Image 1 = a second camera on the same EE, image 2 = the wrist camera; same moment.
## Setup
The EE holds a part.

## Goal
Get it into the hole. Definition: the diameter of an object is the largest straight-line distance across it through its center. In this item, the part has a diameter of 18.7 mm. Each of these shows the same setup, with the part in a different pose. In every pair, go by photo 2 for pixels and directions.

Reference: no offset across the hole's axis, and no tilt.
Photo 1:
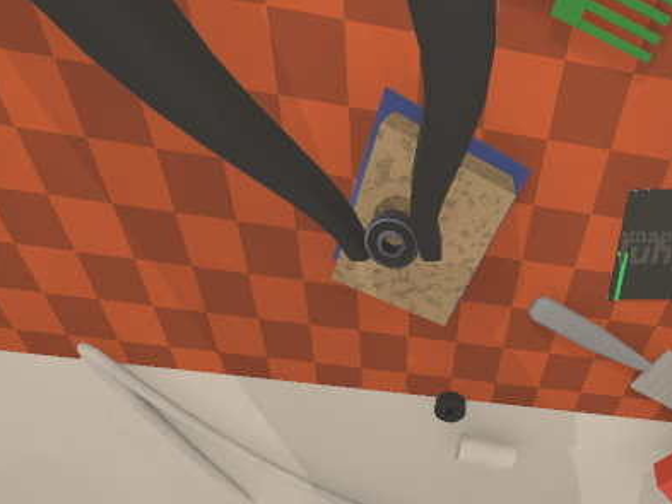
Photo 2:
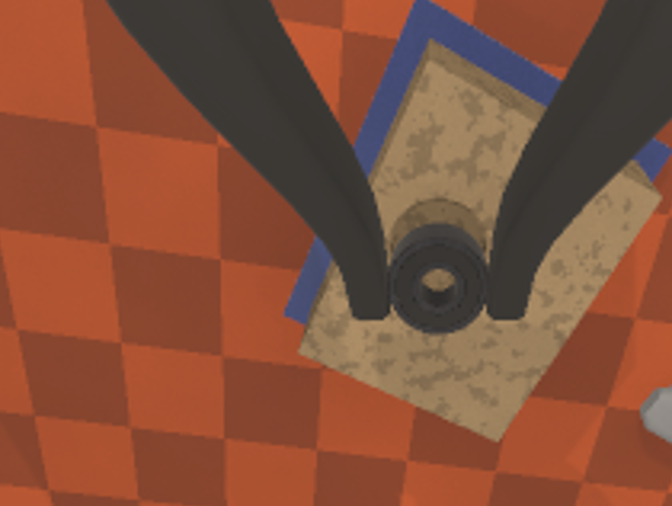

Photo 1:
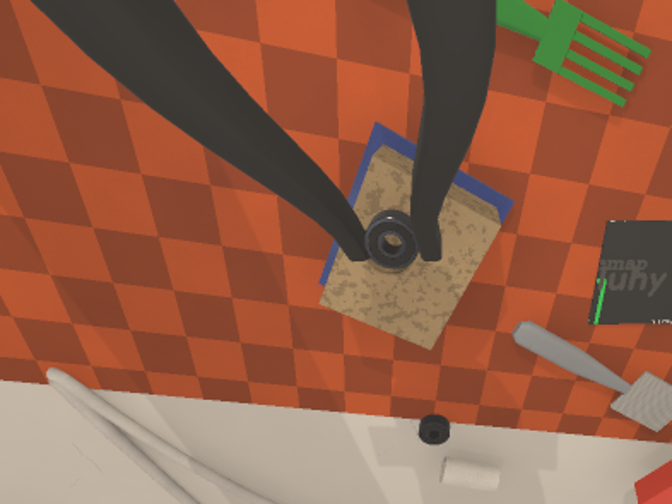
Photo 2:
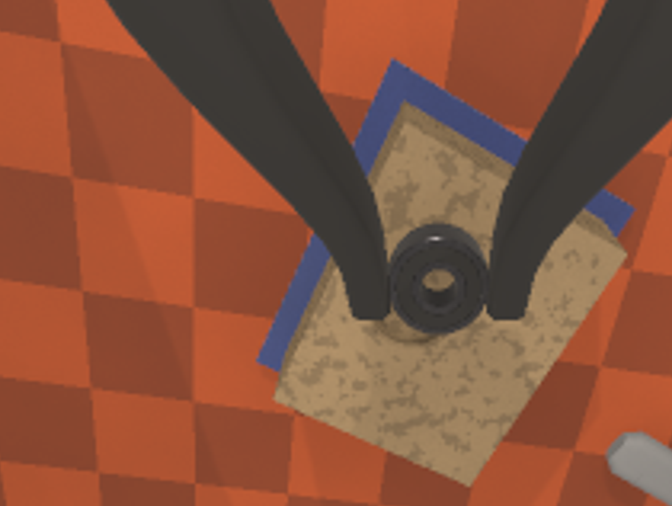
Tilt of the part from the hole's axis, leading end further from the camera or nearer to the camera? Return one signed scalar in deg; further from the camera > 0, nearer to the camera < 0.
-3
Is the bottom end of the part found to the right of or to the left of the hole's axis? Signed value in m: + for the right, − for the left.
0.0054
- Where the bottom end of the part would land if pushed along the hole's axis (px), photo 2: x=435, y=256
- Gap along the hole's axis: 0.0091 m

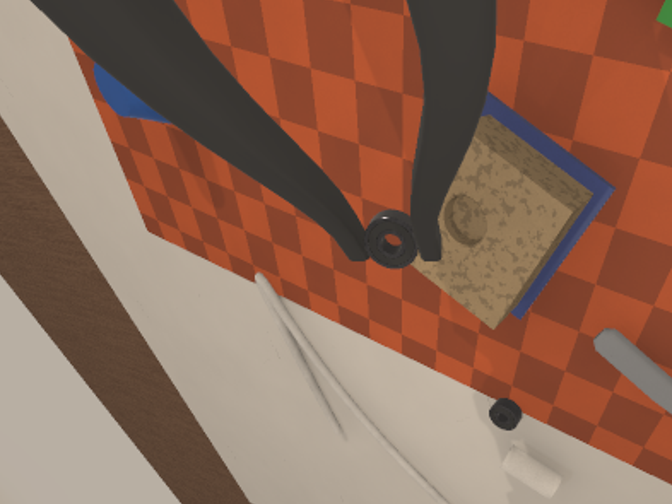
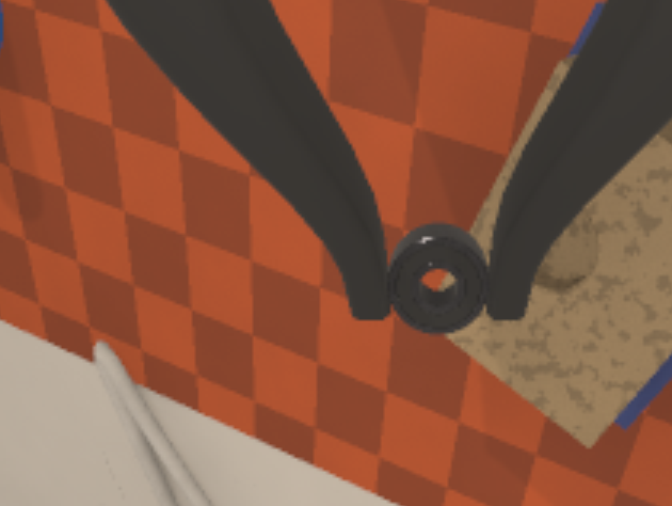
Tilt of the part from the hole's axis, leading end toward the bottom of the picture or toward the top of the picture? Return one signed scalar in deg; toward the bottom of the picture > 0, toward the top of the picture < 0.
-1
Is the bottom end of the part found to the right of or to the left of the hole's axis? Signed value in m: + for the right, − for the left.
-0.0126
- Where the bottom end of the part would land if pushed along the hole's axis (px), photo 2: x=497, y=232
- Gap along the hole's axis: 0.0267 m

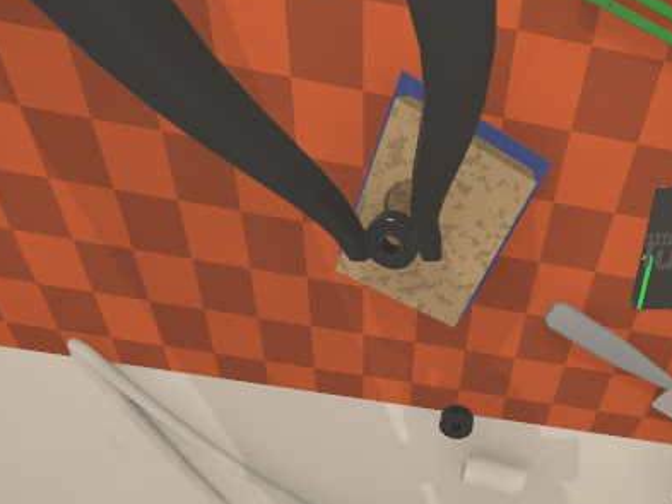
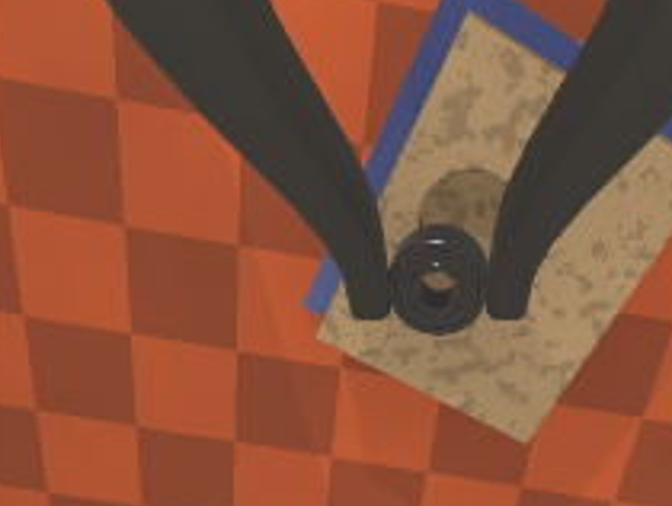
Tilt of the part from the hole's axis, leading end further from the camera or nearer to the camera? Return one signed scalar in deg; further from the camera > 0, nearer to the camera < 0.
-7
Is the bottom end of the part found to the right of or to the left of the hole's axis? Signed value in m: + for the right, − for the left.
-0.0053
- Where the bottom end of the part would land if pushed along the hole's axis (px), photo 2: x=440, y=268
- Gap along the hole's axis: 0.0028 m
